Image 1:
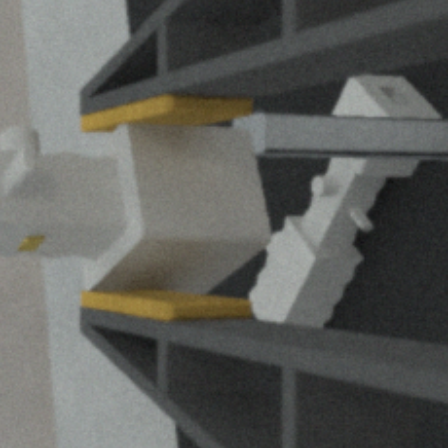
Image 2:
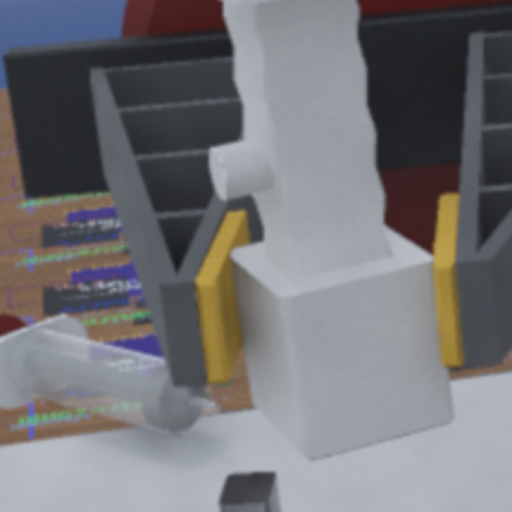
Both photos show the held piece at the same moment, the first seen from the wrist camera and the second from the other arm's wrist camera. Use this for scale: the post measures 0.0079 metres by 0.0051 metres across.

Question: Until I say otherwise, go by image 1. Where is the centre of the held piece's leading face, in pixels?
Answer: (226, 214)
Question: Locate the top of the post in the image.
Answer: (248, 134)
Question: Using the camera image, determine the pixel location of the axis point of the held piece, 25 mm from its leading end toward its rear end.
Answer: (39, 205)
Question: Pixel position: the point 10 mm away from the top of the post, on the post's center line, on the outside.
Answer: (180, 132)
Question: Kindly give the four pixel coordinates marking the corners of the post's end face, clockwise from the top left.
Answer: (232, 118), (265, 112), (265, 151), (232, 156)
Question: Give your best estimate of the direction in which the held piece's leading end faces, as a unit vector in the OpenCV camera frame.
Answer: [0.96, 0.04, 0.27]
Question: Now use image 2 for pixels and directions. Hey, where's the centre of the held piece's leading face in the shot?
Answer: (351, 413)
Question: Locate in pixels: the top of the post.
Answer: (247, 487)
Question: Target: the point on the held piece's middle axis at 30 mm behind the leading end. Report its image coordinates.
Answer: (306, 118)
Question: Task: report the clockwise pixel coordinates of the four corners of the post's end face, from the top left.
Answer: (227, 473), (277, 470), (268, 502), (216, 505)
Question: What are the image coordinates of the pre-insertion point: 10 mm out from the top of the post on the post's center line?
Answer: (235, 393)
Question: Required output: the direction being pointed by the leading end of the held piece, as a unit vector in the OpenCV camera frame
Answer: [0.16, 0.92, 0.35]
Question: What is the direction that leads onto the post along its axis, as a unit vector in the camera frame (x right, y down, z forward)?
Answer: [0.11, 0.93, 0.34]
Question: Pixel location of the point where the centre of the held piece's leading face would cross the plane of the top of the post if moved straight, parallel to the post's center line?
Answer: (356, 465)
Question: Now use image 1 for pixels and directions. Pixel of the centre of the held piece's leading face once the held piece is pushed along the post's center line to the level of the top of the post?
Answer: (265, 214)
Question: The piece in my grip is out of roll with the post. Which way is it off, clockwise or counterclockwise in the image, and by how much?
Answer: Counterclockwise, by 24°.
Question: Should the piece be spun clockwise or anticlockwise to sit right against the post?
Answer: clockwise
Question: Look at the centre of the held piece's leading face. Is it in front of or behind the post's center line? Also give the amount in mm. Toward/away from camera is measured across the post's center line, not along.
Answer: in front, 4.6 mm
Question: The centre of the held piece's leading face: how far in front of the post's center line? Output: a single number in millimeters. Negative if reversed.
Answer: 4.6
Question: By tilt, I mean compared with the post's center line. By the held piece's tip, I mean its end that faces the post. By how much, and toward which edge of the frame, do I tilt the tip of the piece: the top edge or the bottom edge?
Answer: 2° toward the top edge
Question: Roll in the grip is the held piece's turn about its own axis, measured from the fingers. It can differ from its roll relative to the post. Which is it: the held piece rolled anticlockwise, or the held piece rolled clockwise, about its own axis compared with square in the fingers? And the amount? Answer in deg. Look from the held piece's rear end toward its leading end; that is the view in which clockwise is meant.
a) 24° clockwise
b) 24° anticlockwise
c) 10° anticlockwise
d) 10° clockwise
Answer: b
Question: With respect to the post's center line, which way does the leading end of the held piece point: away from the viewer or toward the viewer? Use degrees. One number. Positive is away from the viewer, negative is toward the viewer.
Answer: -1
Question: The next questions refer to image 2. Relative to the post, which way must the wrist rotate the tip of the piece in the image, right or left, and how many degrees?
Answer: Left, 2 degrees
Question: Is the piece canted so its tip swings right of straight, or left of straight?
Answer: Right
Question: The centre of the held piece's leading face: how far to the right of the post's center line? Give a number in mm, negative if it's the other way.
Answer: 11.0
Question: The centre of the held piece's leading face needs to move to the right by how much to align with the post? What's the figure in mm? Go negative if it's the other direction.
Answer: -11.0
